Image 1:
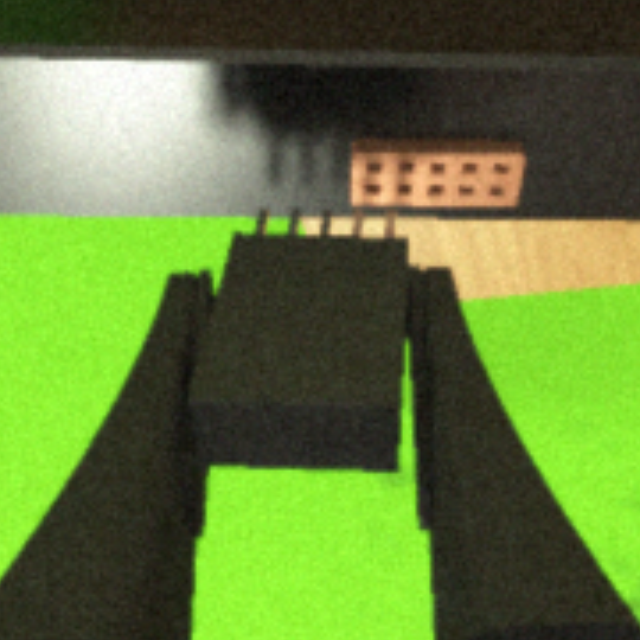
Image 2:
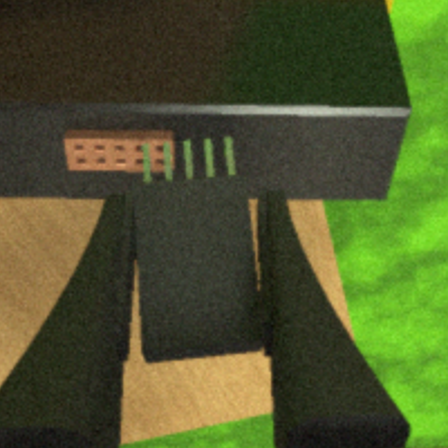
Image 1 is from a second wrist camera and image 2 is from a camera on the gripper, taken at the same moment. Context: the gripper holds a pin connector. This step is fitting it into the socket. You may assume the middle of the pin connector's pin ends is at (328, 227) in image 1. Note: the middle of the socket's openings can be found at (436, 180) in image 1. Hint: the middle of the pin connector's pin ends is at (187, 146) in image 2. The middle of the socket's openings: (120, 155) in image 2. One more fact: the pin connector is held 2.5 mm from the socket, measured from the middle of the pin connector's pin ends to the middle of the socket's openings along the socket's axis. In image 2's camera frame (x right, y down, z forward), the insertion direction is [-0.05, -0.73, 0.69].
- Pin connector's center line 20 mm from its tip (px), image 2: (196, 257)

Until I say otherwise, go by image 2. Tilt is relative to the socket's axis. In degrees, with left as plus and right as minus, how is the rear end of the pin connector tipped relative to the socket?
-6°

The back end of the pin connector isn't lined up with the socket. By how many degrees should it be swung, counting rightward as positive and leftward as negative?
-6°
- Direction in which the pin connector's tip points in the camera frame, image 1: [0.02, -0.49, 0.87]
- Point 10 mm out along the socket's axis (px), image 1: (442, 249)

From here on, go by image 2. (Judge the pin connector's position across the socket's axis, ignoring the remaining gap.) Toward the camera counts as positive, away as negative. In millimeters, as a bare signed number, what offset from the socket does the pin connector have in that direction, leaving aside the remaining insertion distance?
6

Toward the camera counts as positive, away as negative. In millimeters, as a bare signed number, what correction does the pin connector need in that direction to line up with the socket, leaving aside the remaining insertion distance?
-6
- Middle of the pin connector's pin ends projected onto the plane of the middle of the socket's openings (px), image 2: (187, 136)
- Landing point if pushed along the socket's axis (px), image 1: (328, 210)

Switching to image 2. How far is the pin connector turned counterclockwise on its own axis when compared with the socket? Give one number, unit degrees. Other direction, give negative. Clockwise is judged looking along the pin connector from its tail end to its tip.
2

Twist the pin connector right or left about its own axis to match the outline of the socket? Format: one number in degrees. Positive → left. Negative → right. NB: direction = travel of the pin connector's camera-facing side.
-2
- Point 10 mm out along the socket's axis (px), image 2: (115, 199)
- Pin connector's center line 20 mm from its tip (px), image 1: (311, 333)
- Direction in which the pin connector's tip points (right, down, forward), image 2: [-0.12, -0.89, 0.44]
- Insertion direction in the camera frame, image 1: [-0.05, -0.73, 0.69]

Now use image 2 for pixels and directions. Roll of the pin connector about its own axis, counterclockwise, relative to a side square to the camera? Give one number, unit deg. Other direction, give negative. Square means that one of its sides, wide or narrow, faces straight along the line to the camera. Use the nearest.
0

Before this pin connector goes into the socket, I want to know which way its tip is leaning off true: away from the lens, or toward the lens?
Toward the lens

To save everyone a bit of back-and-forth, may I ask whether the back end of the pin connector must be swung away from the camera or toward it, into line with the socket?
Toward
